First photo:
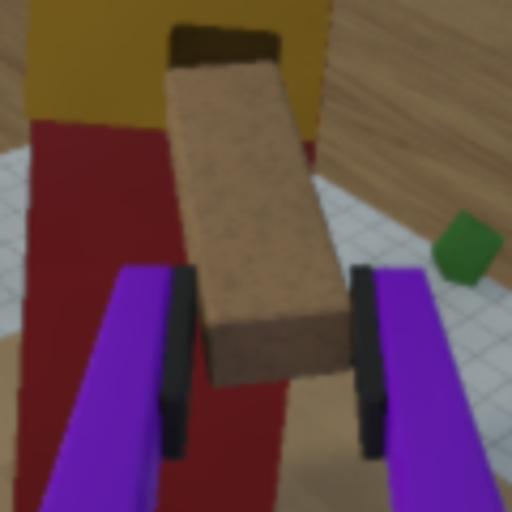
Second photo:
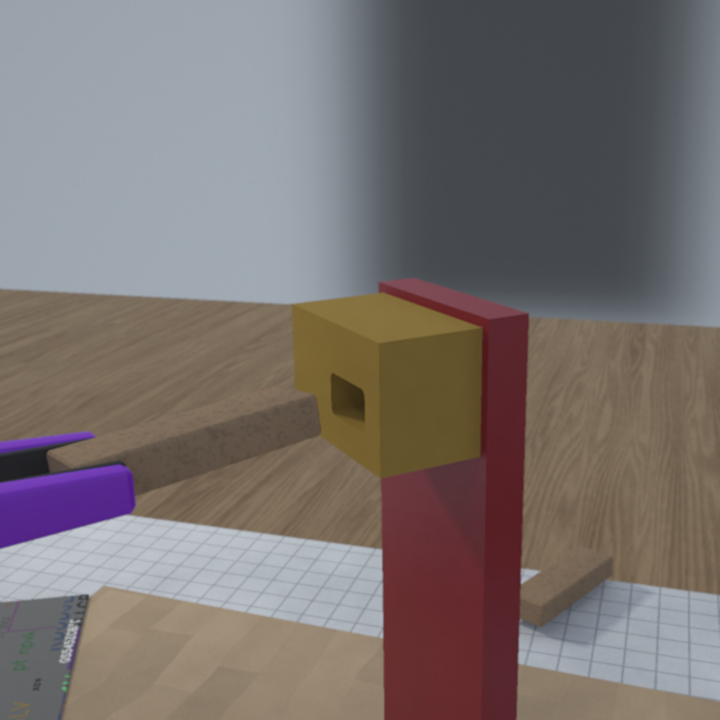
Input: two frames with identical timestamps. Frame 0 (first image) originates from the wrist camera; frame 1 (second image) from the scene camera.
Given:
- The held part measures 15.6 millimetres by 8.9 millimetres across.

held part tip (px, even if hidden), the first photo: (221, 92)
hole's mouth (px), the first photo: (224, 57)
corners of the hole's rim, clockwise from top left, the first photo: (170, 22), (283, 32), (277, 92), (165, 83)
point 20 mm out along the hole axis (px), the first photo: (219, 125)
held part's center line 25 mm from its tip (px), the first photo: (247, 200)
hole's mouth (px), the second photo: (347, 402)
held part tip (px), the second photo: (299, 409)
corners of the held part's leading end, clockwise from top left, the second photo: (278, 386), (316, 396), (321, 433), (284, 421)
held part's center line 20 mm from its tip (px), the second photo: (215, 435)
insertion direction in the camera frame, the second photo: [0.89, -0.14, 0.44]
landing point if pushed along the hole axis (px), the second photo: (347, 401)
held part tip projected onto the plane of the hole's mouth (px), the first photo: (224, 56)
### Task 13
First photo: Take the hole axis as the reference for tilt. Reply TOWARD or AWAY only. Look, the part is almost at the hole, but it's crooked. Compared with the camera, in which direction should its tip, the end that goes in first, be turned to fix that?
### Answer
AWAY
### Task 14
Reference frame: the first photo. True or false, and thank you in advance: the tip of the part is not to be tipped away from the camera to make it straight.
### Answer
False
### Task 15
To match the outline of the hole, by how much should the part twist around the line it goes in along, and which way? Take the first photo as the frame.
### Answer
Clockwise, 5°.
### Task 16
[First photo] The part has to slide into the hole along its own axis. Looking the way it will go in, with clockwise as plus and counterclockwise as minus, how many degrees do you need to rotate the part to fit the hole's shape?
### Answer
+5°
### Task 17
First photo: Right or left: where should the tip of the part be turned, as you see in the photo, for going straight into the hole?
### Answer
right
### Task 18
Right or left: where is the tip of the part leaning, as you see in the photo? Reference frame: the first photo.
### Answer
left
